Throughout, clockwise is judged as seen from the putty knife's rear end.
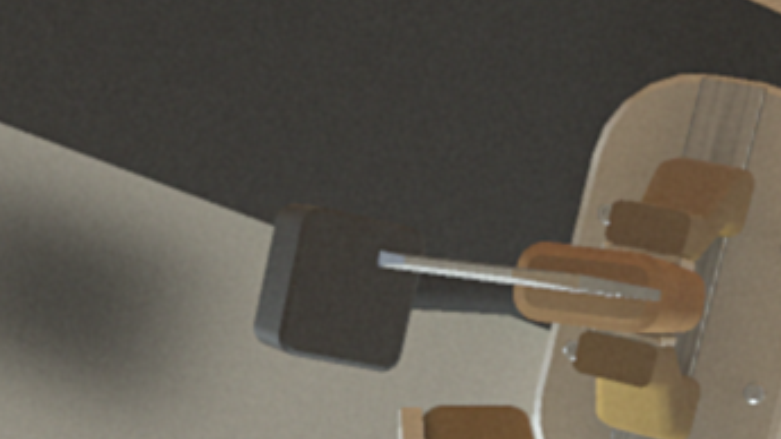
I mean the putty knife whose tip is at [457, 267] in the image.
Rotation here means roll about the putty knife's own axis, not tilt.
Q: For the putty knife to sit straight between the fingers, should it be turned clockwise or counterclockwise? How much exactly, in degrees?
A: counterclockwise, 6°
